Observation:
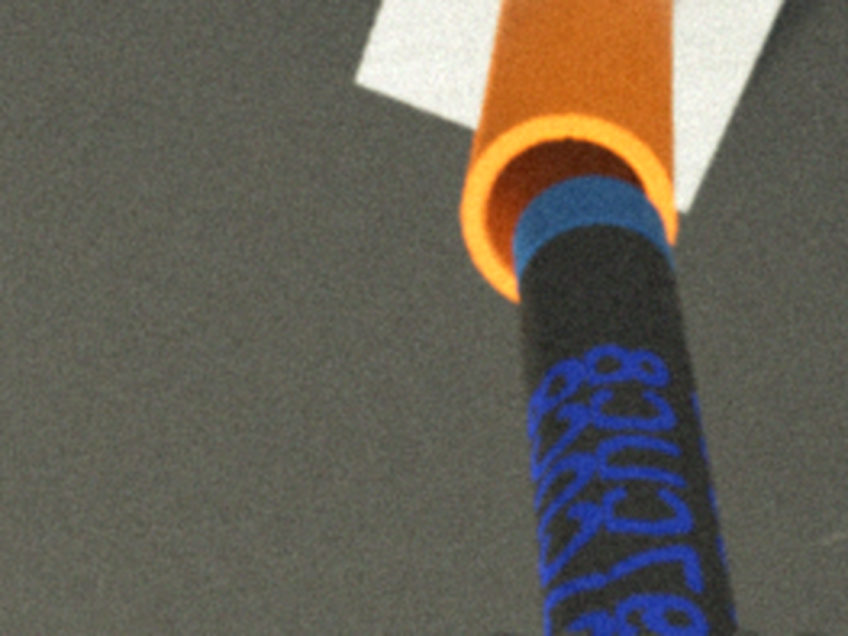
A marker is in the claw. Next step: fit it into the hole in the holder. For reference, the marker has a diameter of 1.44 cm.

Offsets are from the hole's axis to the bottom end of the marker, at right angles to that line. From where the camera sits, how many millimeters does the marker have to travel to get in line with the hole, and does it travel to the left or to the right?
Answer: 2.1 mm, to the left
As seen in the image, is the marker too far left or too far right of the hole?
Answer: Too far right
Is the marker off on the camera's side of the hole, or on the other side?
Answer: the camera's side
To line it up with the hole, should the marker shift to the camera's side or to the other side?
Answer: the other side
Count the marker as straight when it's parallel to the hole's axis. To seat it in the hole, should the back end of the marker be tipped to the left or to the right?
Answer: left
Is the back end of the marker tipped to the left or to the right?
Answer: right
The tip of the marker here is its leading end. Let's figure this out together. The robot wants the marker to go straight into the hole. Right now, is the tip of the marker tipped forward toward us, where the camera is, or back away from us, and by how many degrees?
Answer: Forward toward us, 8 degrees.
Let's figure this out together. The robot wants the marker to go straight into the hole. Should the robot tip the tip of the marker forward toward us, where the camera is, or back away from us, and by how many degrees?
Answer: Back away from us, 8 degrees.
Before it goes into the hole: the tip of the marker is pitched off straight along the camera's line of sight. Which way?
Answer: Toward the lens
